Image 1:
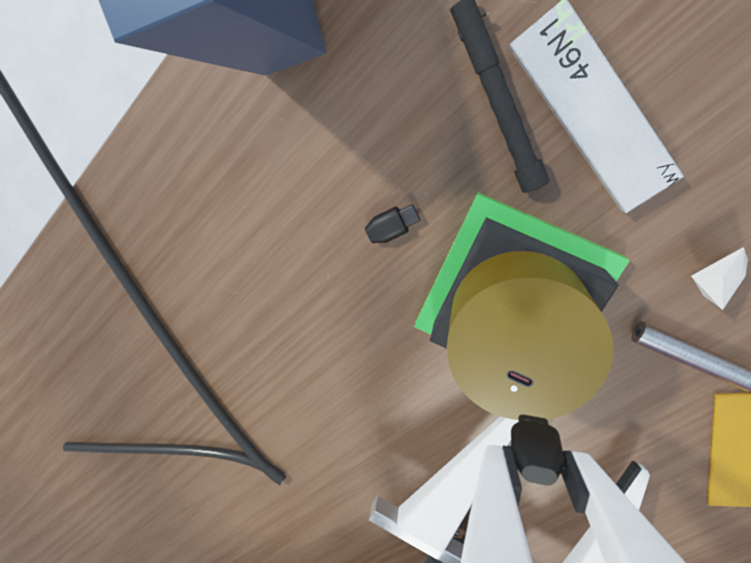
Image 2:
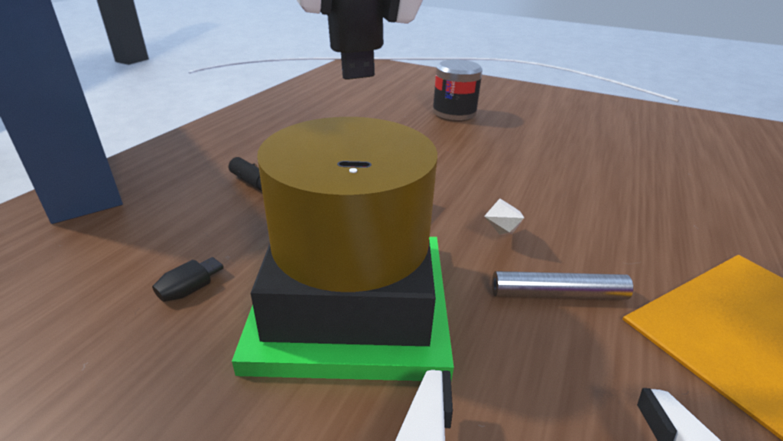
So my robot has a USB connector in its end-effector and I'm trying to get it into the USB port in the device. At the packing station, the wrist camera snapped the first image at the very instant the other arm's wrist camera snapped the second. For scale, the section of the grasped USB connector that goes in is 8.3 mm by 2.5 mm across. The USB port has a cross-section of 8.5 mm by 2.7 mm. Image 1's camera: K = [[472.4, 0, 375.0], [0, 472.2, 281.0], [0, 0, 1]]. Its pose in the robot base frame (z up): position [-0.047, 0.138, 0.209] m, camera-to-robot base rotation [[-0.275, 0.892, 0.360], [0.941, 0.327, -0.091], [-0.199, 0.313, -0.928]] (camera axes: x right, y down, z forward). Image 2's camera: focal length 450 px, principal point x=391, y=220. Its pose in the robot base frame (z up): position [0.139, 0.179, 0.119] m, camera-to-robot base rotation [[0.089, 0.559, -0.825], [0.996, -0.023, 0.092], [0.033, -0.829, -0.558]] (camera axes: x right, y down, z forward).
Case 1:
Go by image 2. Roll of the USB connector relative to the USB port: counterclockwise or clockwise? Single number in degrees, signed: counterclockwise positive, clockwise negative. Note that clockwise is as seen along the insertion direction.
19
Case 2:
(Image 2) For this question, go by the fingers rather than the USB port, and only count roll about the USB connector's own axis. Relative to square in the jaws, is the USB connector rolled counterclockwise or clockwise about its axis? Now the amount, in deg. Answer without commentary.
0°
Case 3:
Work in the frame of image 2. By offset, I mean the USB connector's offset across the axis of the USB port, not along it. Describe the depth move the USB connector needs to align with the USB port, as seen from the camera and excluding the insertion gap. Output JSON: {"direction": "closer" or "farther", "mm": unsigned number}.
{"direction": "closer", "mm": 1.0}
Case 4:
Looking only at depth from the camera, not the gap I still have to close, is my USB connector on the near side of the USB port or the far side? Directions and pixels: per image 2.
It's on the far side.
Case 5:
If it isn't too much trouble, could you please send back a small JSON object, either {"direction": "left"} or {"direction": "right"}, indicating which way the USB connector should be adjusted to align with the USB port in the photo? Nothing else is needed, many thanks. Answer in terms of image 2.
{"direction": "left"}
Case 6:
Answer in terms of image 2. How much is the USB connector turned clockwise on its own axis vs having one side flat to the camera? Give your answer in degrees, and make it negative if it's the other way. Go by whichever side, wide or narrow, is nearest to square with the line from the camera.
-14
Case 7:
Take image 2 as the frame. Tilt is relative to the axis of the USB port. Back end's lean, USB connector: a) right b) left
b
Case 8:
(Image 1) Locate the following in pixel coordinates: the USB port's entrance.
x=519, y=378
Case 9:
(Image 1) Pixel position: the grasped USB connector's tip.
x=533, y=419
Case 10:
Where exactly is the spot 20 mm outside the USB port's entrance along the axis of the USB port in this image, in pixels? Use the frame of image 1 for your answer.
x=525, y=412
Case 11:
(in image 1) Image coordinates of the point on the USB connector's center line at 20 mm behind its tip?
x=538, y=464
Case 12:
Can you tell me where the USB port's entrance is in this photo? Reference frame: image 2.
x=354, y=164
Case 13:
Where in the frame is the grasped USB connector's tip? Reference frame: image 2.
x=358, y=77
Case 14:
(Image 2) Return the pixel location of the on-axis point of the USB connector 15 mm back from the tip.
x=355, y=12
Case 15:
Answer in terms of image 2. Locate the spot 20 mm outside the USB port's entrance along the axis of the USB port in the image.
x=353, y=93
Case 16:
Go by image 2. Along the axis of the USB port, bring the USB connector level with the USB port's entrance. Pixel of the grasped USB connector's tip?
x=359, y=162
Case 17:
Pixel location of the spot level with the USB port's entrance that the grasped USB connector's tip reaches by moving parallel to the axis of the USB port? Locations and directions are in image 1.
x=525, y=377
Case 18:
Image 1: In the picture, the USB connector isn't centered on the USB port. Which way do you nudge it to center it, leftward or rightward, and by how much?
Leftward, 1.7 mm
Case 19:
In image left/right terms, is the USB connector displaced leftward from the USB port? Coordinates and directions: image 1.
No
